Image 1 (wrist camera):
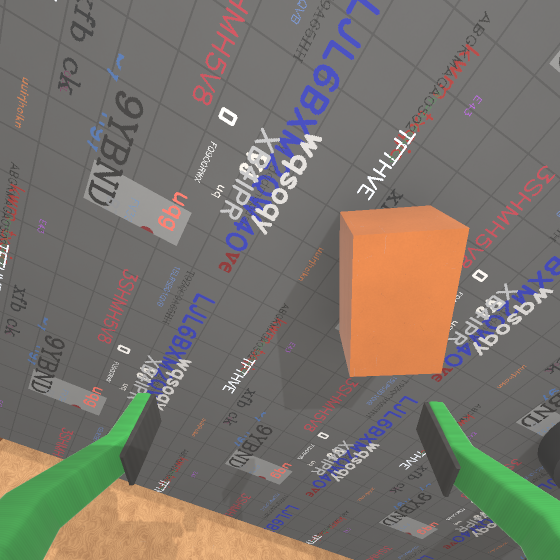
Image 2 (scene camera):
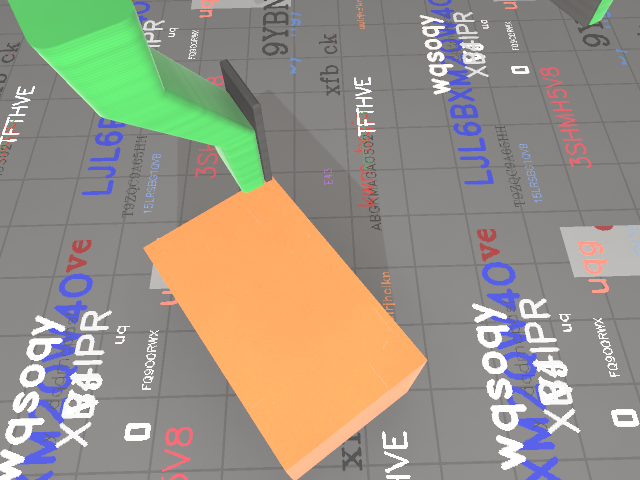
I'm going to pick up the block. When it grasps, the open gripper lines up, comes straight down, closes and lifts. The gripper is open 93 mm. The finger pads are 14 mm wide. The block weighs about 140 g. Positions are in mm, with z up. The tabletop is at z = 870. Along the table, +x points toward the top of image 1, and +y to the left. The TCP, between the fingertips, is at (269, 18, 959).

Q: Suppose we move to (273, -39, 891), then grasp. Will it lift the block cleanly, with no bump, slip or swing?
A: Yes
